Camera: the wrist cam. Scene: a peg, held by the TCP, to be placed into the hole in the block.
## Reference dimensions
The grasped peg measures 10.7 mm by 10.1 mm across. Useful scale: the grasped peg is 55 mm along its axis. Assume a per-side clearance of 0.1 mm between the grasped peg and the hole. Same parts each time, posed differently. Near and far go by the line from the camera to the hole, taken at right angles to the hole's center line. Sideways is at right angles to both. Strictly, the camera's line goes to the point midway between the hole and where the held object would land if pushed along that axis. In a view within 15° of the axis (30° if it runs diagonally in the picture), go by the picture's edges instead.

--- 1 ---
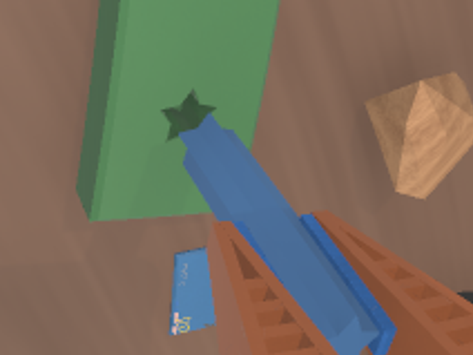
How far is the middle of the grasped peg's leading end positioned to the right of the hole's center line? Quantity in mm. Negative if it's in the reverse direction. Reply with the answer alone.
0.0
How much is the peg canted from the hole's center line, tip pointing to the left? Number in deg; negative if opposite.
0
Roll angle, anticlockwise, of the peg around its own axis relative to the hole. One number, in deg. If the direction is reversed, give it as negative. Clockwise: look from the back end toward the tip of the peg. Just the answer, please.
0
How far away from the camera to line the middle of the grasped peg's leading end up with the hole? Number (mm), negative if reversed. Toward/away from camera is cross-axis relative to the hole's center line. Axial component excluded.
0.0
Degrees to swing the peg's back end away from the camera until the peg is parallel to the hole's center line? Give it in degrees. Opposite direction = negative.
0
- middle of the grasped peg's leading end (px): (203, 140)
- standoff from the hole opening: 8.2 mm

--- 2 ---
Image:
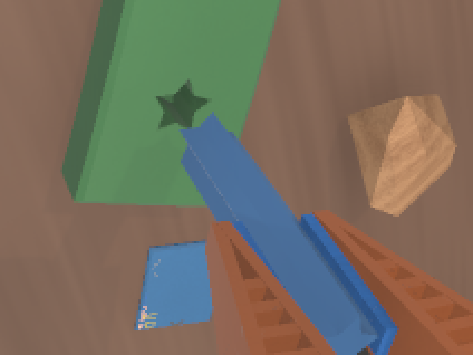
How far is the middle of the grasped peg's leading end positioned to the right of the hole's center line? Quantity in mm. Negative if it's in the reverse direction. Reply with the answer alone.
0.0
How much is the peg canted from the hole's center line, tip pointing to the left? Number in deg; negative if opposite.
0
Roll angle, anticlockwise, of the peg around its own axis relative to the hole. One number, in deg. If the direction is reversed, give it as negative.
0
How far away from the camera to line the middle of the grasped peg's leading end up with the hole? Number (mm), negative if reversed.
0.0
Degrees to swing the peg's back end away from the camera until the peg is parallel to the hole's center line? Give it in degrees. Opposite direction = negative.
0
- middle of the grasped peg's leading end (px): (204, 140)
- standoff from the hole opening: 12.1 mm
